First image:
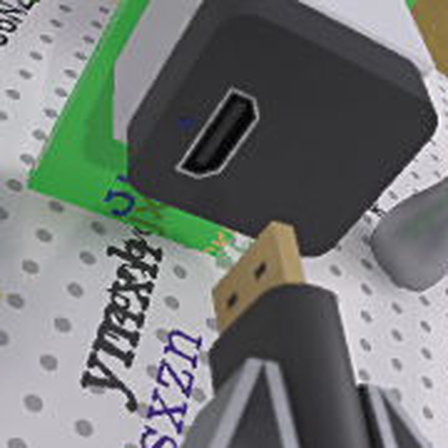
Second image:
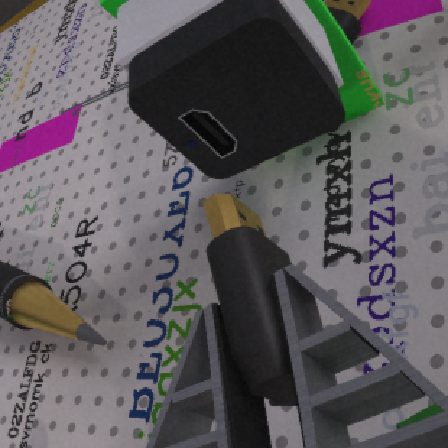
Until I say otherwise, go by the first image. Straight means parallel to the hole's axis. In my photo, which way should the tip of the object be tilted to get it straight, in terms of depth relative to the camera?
Away from the camera

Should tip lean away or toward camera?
away

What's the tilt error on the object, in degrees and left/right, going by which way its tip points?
5° left

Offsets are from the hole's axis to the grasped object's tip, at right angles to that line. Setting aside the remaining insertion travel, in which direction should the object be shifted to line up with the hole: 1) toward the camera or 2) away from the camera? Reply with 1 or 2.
1

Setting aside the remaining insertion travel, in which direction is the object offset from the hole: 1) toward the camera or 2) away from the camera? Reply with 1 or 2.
2

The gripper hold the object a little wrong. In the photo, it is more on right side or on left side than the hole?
Right side

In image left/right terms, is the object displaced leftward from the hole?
No
